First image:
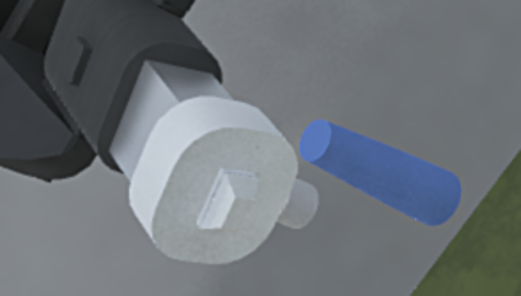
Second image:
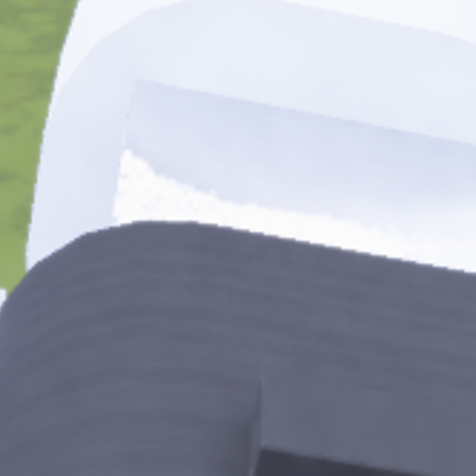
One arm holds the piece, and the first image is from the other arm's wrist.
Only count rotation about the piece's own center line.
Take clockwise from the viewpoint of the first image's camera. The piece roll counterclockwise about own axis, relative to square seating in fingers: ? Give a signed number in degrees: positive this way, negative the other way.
12

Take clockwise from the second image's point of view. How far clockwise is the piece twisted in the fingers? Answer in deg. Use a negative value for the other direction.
12
